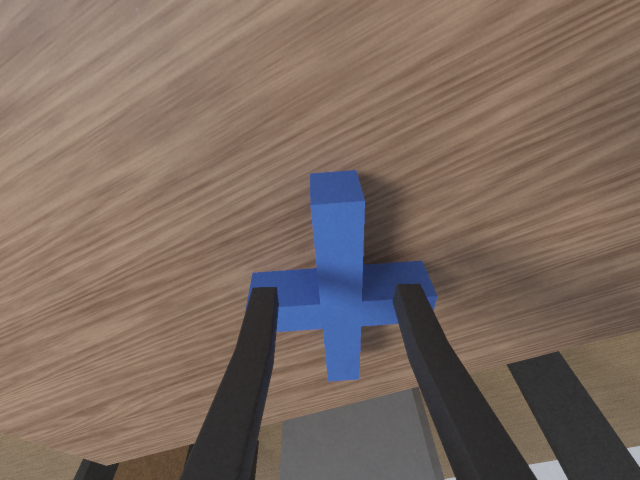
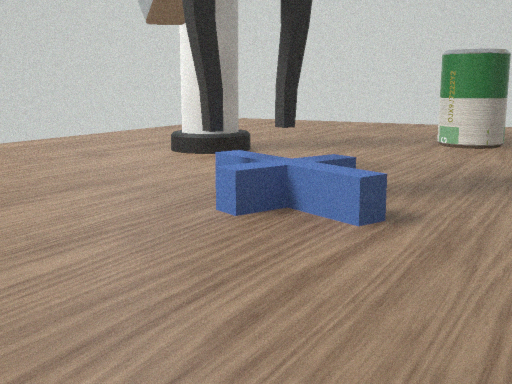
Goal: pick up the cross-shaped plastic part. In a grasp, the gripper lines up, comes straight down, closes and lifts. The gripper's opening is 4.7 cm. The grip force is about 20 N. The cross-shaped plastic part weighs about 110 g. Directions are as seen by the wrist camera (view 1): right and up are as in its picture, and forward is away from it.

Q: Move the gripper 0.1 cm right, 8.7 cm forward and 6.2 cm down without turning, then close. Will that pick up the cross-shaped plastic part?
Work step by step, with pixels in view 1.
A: Open fingertips: (296, 363) and (364, 361)
Their height above the table: 1.6 cm
Way in: clear.
The fingers overlap it by 1.1 cm from their tips.
Width at the pads: 2.0 cm
Once gripped, the pads press on it head-on.
Weight: about 110 g
Center of mass: (339, 296), 6.6 cm horizontally from the middle of where it's gripped
The pads can hold that.
Answer: Yes.
